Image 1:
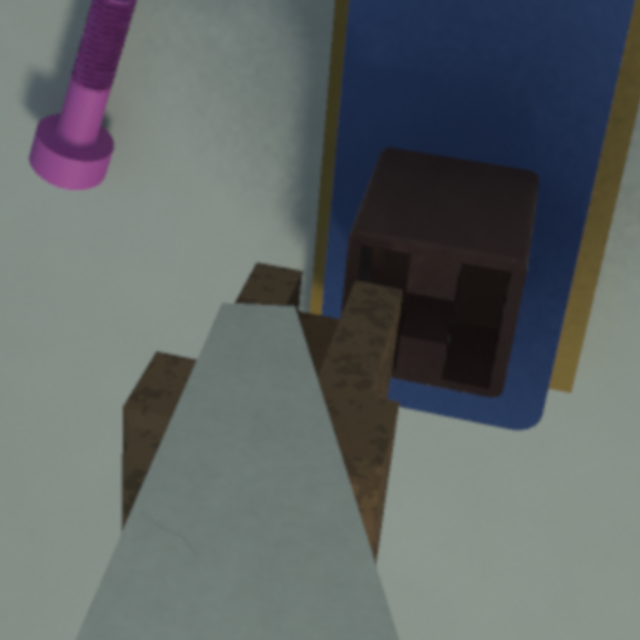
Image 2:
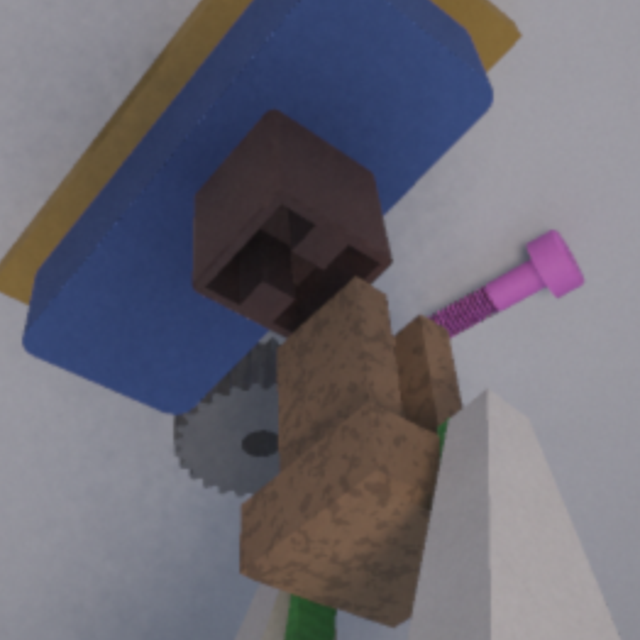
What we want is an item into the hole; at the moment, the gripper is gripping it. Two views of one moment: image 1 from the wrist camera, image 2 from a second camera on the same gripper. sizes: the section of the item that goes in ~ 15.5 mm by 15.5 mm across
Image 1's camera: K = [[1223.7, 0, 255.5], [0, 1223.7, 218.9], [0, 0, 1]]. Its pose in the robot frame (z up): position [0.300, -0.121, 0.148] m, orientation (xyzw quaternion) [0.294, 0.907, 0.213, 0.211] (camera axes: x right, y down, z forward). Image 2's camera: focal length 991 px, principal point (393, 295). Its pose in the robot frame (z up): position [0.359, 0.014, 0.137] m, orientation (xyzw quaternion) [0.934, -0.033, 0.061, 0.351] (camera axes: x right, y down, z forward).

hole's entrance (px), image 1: (426, 318)
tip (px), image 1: (322, 337)
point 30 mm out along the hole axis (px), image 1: (378, 513)
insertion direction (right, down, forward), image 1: [0.26, -0.51, 0.82]
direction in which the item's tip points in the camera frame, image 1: [0.26, -0.45, 0.85]
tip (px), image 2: (362, 338)
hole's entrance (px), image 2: (293, 275)
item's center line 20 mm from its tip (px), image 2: (376, 467)
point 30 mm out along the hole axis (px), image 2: (311, 458)
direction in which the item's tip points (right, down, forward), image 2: [-0.10, -0.69, 0.71]
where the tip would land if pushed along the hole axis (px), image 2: (357, 307)
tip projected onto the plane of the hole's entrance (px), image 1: (334, 305)
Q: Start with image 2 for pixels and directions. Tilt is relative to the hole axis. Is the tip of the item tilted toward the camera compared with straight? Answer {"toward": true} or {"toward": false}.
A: {"toward": true}
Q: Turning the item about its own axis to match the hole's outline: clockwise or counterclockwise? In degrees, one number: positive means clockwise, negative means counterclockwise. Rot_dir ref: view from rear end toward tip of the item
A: 0
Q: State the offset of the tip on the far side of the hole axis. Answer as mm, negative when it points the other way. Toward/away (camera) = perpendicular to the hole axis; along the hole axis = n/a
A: +7
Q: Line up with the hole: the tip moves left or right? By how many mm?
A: 8 mm left
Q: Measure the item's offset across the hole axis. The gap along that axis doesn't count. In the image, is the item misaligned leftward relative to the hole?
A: No
